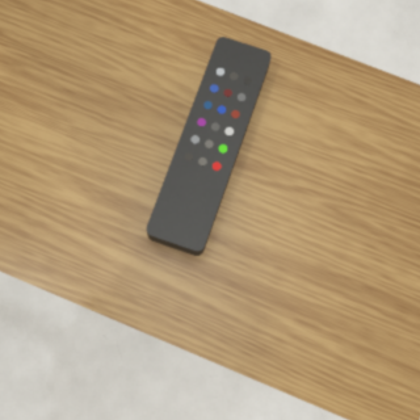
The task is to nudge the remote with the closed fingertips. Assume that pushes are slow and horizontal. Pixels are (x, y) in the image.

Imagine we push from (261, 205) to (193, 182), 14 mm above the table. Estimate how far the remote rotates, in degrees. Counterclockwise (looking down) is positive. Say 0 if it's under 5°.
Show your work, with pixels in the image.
In the image, it goes mostly left.
The center of mass is at (210, 144).
The push's line passes below the center of mass.
Pushing left, below the center of mass, turns it clockwise.
Answer: -16
